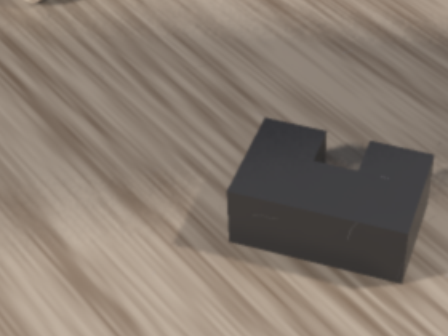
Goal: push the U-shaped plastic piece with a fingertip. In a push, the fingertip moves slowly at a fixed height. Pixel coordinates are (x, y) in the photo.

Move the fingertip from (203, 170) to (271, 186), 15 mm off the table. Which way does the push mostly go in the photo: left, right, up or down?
right

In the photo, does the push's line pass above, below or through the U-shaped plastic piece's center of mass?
Through it

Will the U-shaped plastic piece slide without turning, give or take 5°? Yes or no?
Yes
